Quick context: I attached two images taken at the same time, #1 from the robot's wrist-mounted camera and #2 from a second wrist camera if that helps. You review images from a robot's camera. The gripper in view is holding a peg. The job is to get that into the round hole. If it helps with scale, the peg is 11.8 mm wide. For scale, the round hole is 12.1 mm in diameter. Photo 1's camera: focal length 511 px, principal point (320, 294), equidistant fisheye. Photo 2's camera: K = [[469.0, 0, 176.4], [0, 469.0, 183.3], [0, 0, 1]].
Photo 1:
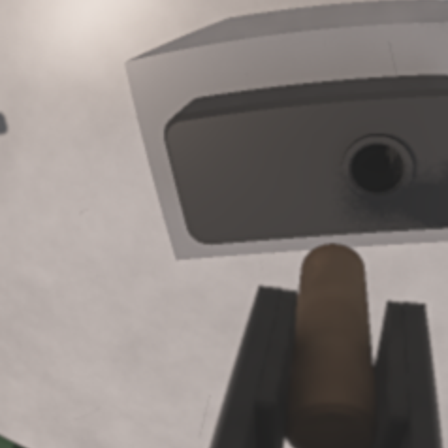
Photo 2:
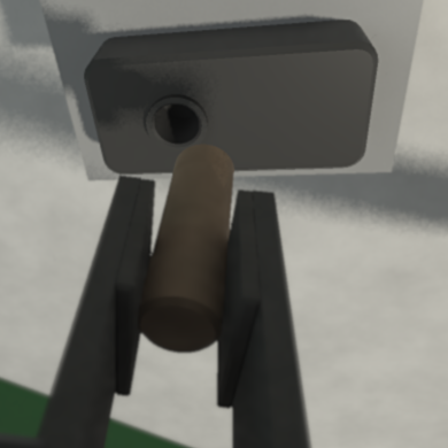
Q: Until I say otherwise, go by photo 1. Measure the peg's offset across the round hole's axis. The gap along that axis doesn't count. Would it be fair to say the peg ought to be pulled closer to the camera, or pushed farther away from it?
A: pulled

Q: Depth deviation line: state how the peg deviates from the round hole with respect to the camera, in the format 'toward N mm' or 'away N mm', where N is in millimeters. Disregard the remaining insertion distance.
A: away 7 mm

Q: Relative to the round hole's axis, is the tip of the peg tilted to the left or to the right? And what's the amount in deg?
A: left, 2°

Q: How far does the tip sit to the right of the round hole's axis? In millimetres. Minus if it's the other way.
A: -9

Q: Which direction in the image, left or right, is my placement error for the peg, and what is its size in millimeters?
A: Left, 9 mm
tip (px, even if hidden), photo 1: (332, 268)
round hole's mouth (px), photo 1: (377, 169)
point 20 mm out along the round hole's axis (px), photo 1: (382, 207)
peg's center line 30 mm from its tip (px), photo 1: (332, 387)
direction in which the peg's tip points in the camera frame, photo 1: [0.02, -0.58, 0.82]
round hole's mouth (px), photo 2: (176, 125)
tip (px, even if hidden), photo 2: (204, 167)
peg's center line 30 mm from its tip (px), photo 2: (185, 279)
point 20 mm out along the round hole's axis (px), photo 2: (167, 168)
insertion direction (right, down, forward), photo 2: [0.11, -0.59, 0.80]
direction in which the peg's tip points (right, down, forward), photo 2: [0.14, -0.59, 0.80]
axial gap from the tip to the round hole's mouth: 30 mm
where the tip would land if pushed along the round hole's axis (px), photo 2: (211, 100)
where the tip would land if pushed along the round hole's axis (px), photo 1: (337, 199)
